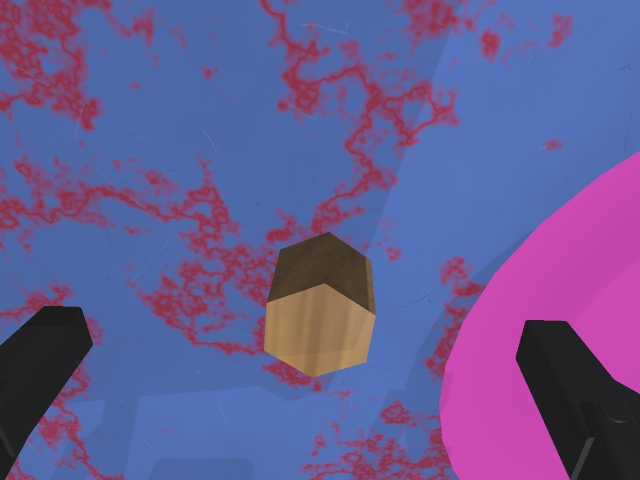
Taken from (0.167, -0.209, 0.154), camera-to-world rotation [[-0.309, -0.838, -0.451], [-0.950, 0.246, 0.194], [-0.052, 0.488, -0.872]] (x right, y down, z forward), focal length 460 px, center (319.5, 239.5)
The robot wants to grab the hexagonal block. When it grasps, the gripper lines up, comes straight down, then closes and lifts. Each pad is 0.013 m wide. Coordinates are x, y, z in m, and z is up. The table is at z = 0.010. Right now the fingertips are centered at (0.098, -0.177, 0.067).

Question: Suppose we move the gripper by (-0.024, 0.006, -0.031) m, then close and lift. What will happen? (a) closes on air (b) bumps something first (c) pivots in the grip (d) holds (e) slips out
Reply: d

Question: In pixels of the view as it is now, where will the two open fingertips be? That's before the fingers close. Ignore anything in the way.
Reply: (155, 324) and (477, 333)
